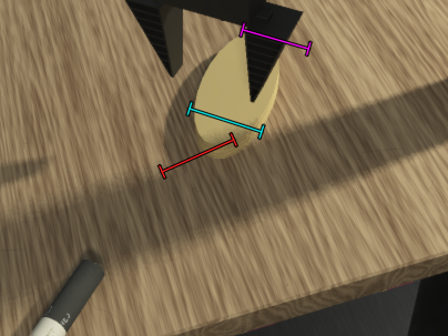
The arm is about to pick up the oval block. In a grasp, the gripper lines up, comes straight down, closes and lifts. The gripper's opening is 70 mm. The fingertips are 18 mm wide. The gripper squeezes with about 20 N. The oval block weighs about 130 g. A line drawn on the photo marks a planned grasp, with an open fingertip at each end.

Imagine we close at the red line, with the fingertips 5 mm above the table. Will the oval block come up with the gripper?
No
